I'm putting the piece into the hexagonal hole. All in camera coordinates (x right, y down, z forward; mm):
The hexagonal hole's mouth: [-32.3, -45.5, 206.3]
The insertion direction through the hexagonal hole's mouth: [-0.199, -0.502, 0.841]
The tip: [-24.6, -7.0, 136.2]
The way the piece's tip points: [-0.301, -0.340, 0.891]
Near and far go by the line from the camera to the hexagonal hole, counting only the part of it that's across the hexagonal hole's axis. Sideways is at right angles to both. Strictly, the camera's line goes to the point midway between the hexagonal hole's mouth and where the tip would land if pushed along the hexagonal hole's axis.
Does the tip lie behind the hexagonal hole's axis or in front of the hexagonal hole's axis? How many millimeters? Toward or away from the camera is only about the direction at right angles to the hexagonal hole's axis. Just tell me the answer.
3.4 mm in front

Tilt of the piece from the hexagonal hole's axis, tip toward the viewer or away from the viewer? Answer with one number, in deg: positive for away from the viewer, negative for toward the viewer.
9

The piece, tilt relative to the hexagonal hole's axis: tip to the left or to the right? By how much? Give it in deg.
7° left

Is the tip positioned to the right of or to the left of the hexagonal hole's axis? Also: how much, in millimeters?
8.2 mm left
